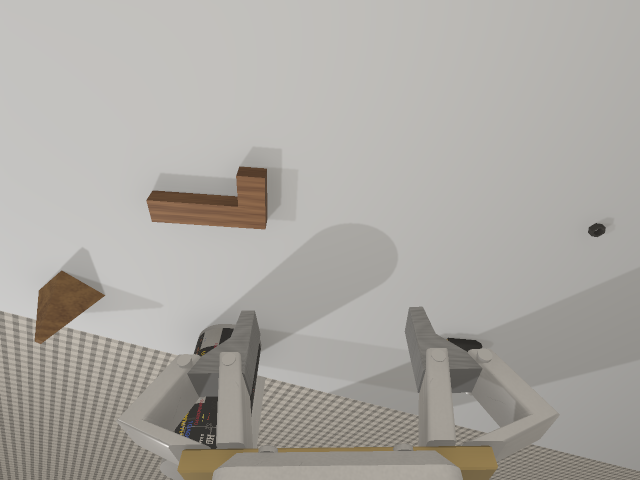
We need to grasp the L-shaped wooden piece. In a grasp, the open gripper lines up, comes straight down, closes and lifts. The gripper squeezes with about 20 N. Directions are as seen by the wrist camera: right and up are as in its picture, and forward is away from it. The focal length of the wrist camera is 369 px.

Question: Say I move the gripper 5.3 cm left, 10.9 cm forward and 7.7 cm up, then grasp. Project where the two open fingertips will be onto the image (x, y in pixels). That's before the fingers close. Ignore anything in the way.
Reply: (208, 176) and (293, 174)

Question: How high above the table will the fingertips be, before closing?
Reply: 0.5 cm

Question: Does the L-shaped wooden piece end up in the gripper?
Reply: Yes.

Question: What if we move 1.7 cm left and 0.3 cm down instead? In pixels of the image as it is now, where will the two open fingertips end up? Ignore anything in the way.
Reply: (216, 331) and (364, 328)

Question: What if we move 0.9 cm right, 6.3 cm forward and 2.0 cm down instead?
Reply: (293, 333) and (397, 330)

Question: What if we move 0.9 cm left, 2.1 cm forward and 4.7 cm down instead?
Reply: (246, 417) and (376, 415)
